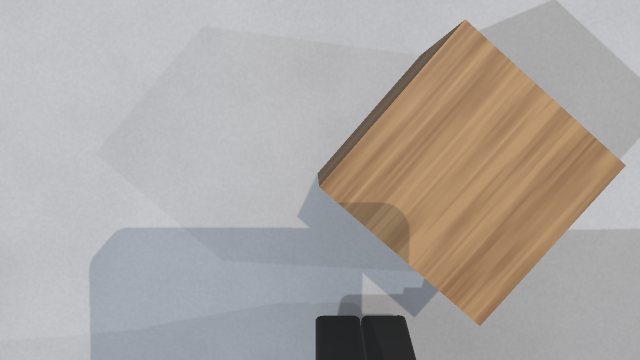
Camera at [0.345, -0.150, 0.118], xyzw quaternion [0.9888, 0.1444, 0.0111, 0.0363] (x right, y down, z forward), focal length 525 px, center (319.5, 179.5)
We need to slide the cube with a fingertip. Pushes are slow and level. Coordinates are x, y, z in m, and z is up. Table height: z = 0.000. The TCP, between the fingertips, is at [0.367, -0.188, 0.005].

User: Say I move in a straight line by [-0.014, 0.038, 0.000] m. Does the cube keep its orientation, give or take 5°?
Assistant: No

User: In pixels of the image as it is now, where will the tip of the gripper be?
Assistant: [350, 153]
